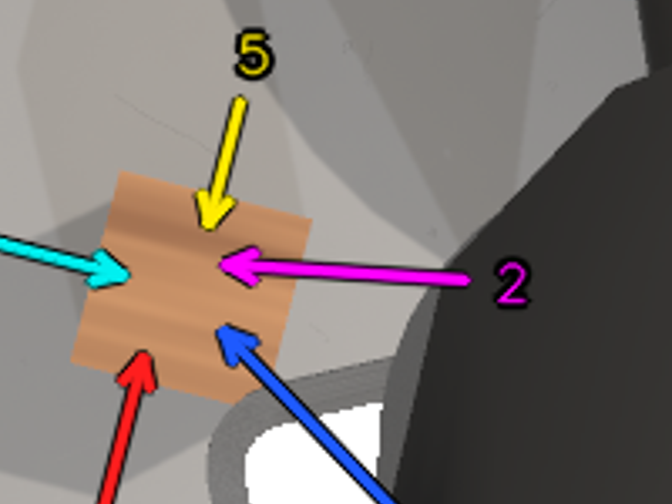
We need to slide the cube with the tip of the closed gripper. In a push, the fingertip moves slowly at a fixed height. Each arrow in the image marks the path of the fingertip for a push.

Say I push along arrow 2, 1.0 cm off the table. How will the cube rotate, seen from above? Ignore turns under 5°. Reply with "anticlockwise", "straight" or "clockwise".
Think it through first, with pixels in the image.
The push goes from (465, 280) to (227, 264).
In the image, it goes mostly left.
The center of mass is at (195, 295).
The push's line passes above the center of mass.
Pushing left, above the center of mass, turns it counterclockwise.
Answer: anticlockwise
